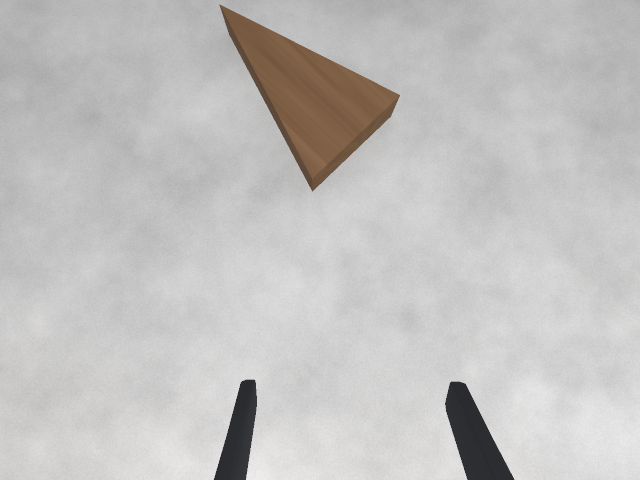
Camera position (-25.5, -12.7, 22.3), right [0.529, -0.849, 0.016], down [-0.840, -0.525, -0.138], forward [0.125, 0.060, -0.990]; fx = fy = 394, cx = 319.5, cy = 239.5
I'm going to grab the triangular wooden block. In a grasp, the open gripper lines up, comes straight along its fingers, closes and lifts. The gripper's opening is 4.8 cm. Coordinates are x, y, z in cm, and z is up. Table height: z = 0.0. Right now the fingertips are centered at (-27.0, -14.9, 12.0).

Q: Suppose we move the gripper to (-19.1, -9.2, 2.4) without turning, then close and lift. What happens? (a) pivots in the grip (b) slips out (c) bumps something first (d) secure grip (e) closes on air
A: b

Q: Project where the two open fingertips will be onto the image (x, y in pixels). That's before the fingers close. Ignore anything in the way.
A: (275, 154) and (367, 156)

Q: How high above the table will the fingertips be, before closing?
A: 2.4 cm
